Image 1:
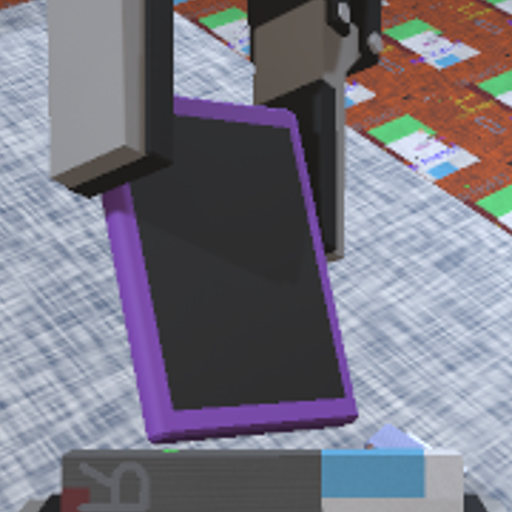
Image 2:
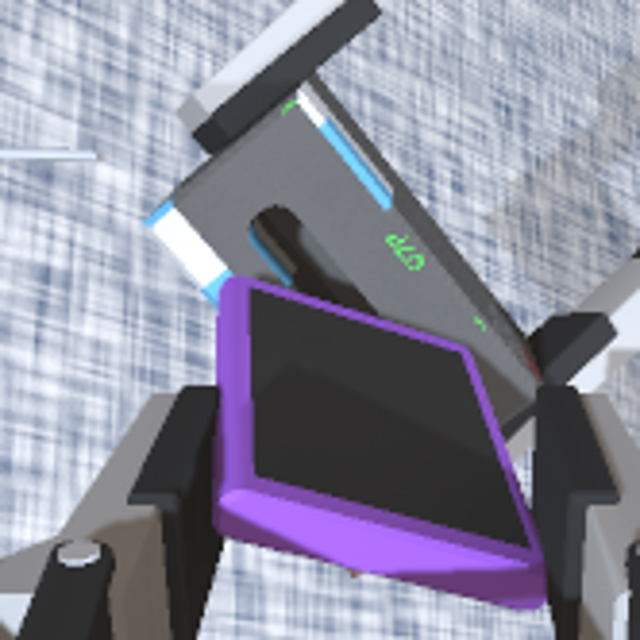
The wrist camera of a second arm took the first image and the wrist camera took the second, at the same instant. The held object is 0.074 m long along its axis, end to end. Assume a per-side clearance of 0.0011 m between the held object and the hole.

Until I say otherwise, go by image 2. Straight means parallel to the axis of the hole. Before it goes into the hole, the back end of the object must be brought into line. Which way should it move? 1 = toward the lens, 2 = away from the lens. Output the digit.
1

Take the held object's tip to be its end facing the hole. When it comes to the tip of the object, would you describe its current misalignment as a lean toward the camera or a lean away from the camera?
Toward

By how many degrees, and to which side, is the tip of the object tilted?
8° to the left

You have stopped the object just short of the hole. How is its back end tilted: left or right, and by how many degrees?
Right, 8°

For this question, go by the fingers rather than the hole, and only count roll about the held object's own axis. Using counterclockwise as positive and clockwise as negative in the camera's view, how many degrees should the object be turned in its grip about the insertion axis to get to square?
+22°

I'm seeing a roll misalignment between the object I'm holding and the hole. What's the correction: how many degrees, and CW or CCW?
30° CW
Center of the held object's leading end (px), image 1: (259, 432)
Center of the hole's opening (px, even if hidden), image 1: (260, 462)
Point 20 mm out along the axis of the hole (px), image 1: (260, 370)
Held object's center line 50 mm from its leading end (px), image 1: (215, 210)
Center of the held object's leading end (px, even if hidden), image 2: (347, 327)
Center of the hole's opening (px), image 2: (348, 317)
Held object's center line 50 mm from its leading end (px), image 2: (374, 466)
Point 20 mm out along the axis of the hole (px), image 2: (344, 349)
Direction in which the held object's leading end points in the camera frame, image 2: [-0.12, -0.52, 0.85]
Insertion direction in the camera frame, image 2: [-0.01, -0.39, 0.92]
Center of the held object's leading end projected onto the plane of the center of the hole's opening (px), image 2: (349, 317)
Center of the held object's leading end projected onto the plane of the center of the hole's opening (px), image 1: (260, 462)
